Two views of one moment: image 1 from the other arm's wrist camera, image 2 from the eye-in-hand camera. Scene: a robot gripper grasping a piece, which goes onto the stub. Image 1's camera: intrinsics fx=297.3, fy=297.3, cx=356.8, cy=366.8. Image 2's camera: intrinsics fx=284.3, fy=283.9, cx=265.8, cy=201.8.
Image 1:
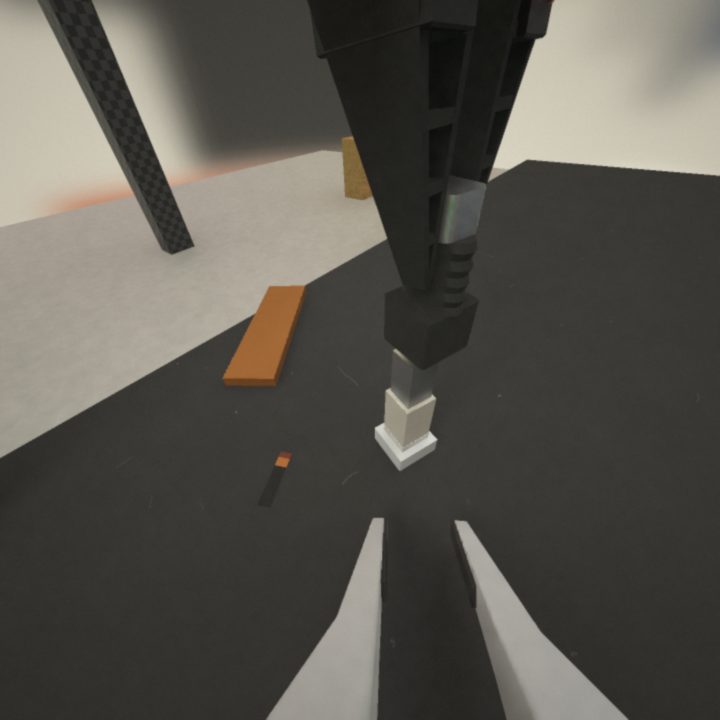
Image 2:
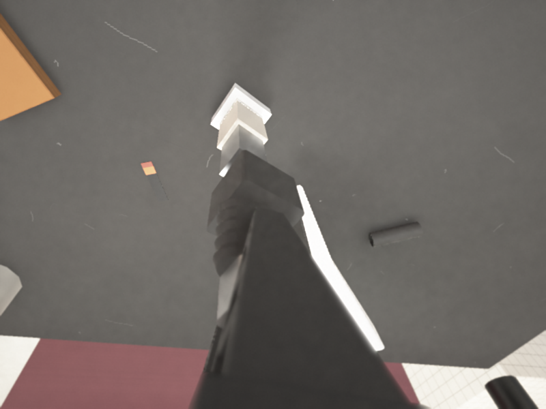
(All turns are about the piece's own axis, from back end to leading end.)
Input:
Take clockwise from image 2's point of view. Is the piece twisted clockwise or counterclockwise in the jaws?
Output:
Clockwise
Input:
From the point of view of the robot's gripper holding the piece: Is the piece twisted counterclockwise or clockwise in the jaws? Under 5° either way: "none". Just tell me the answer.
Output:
Clockwise
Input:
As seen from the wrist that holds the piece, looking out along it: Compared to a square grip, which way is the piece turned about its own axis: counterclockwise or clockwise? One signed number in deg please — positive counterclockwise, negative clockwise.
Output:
-18
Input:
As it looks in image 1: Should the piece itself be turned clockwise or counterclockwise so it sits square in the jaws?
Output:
Counterclockwise
